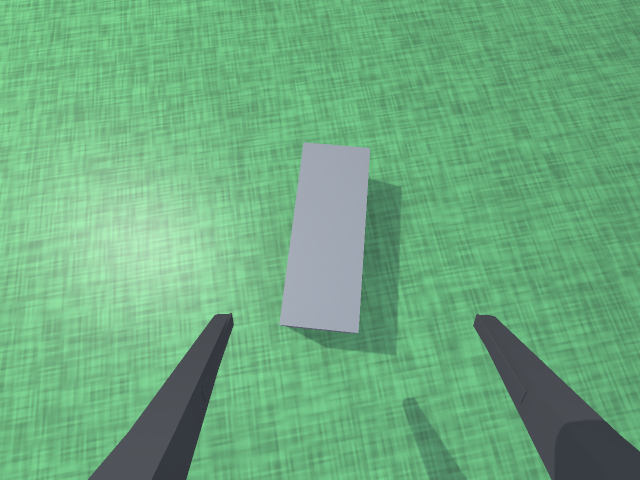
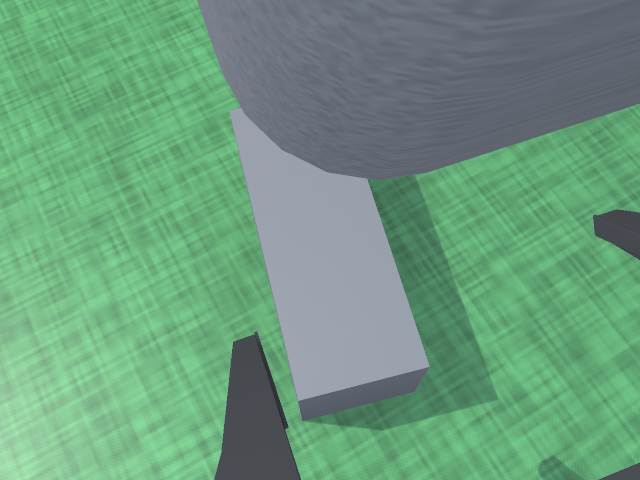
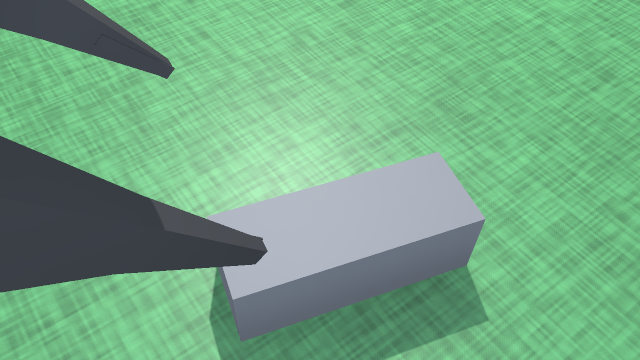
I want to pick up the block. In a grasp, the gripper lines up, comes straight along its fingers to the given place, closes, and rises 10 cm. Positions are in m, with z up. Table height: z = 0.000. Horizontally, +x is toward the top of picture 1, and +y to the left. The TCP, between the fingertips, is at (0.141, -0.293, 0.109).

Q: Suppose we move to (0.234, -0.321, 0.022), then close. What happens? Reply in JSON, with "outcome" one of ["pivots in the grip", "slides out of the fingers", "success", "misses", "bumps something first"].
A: {"outcome": "bumps something first"}

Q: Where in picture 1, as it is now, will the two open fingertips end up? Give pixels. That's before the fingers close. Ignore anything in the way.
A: (321, 179) and (435, 179)

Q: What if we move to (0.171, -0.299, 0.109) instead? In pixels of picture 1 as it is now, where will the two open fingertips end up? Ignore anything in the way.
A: (256, 226) and (478, 227)

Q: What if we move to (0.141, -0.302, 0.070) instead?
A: (278, 323) and (454, 324)

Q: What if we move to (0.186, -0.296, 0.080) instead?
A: (265, 216) and (436, 216)

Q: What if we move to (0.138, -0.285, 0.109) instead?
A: (206, 329) and (449, 330)

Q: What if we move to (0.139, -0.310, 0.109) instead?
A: (288, 324) and (531, 325)

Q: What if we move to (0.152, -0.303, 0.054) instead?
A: (285, 300) and (439, 301)
